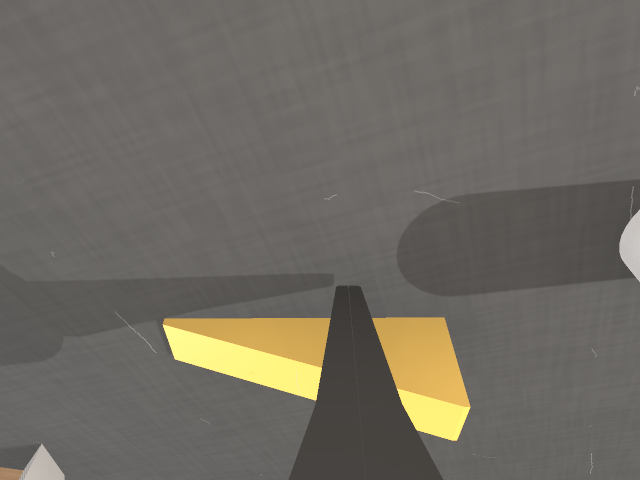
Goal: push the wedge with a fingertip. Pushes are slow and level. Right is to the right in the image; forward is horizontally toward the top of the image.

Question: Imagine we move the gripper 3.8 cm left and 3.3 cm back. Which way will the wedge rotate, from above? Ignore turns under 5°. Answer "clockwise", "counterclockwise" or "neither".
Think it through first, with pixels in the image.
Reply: The push goes from [347, 290] to [249, 348].
In the image, it goes mostly left.
The center of mass is at [345, 362]. Projected to the push's height, it's at [344, 349].
The push's line passes above the center of mass.
Pushing left, above the center of mass, turns it counterclockwise.
Answer: counterclockwise
